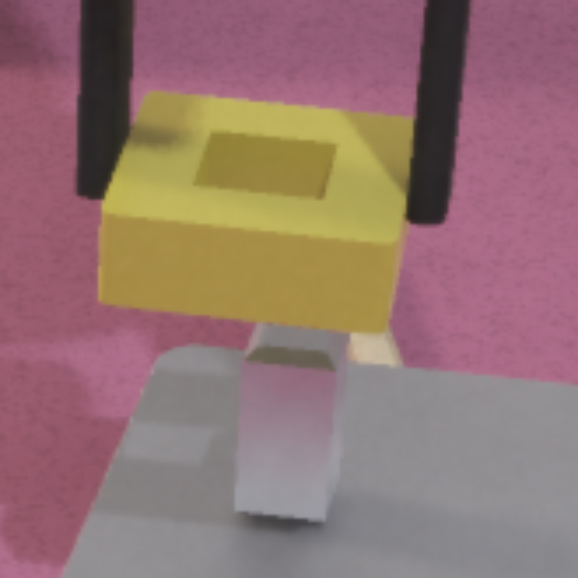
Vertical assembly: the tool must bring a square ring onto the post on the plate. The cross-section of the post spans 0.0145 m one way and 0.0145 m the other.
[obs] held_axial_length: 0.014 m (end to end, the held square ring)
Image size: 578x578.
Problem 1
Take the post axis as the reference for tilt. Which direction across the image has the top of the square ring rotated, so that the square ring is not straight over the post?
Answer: Right

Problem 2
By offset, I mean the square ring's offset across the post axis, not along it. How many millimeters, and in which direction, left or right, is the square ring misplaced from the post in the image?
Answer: 6 mm, left

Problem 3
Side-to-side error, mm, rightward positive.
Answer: -6 mm

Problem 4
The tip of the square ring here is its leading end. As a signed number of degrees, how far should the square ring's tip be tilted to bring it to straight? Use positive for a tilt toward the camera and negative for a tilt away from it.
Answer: +2°

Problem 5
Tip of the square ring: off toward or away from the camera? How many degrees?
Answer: Away, 2°

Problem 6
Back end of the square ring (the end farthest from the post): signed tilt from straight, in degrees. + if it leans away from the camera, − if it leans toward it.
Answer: -2°

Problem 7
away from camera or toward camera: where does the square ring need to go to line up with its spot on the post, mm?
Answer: away from camera, 11 mm

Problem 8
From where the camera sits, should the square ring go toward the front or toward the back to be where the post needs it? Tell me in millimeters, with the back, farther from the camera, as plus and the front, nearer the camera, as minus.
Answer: +11 mm

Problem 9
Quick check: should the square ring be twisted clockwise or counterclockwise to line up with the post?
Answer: clockwise

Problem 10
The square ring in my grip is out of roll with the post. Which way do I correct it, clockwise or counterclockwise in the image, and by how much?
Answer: Clockwise, by 2°.
